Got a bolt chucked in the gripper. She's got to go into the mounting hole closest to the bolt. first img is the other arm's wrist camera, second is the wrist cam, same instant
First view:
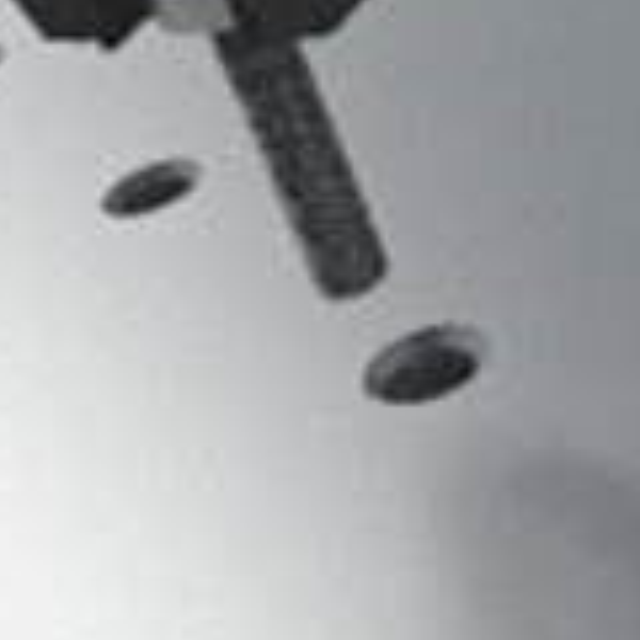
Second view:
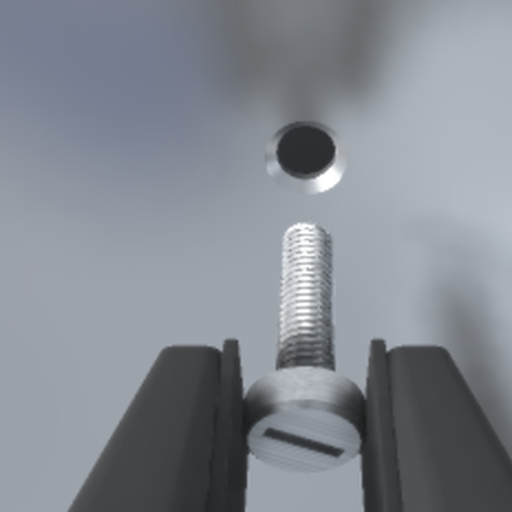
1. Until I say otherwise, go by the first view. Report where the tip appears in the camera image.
(354, 280)

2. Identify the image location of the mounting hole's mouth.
(425, 363)

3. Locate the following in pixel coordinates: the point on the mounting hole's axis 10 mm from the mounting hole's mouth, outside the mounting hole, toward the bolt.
(384, 252)

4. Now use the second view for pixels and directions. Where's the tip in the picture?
(307, 241)

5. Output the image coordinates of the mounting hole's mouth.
(306, 159)

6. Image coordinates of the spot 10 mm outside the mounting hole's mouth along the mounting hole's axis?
(306, 208)

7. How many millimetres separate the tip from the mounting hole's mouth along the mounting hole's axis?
11 mm

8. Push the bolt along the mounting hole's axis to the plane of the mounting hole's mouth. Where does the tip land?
(307, 188)

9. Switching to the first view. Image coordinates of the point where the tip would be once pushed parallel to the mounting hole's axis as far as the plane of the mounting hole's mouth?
(399, 399)

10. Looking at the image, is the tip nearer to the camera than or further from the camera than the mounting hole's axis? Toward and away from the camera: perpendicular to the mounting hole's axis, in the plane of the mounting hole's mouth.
Nearer
